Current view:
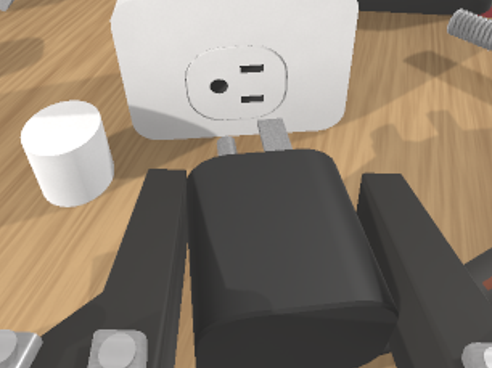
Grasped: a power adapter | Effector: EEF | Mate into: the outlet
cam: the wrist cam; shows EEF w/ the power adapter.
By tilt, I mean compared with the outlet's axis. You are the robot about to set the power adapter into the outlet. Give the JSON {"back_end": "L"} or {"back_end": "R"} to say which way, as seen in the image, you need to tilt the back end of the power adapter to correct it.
{"back_end": "L"}
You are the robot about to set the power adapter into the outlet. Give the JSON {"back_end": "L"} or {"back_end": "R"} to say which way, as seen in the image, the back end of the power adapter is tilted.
{"back_end": "R"}
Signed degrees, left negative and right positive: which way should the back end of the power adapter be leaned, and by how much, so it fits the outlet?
-4°
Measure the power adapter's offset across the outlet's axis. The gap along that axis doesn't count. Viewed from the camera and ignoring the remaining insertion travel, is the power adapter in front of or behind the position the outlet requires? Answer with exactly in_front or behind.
in_front
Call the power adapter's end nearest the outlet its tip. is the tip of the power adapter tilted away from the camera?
no
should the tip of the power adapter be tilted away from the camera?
yes
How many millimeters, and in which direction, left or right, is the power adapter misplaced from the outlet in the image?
1.4 mm, right
